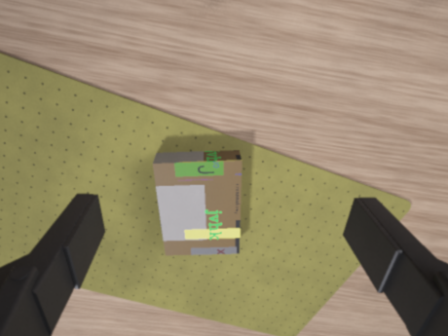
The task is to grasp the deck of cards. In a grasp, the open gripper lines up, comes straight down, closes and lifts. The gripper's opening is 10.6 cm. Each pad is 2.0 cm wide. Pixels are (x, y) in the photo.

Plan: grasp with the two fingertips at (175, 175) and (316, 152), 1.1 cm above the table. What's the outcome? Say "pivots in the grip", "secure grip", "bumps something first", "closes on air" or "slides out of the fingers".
bumps something first
